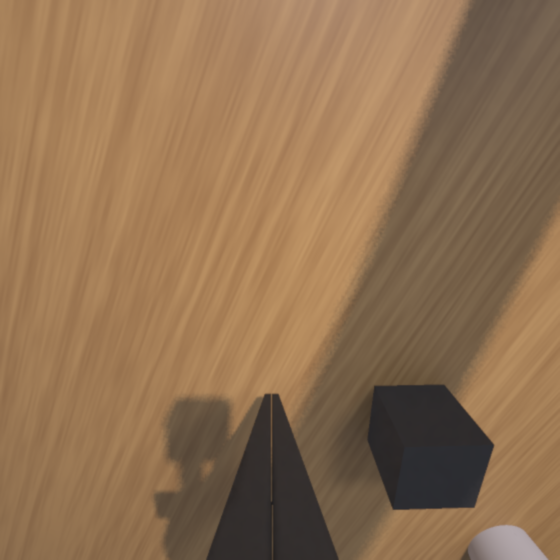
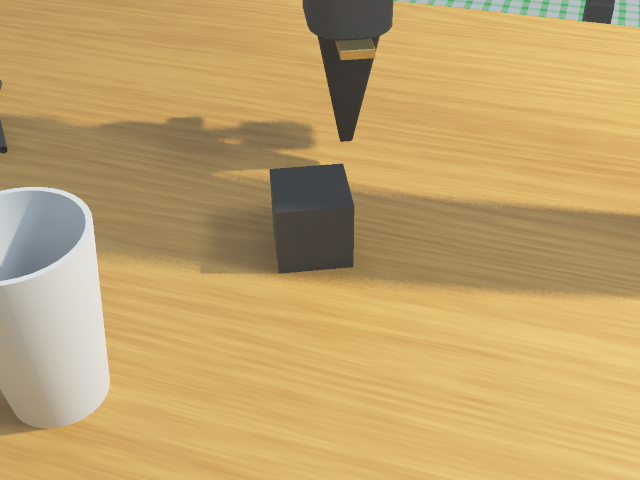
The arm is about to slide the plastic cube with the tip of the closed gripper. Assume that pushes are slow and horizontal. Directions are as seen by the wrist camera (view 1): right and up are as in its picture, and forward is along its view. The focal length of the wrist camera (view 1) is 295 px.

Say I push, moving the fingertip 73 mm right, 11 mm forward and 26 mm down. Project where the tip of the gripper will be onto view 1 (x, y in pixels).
(395, 435)

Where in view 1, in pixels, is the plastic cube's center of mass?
(420, 442)

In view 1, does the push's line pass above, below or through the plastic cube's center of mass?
Through it

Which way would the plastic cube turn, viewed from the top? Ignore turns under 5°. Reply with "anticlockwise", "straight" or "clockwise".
straight
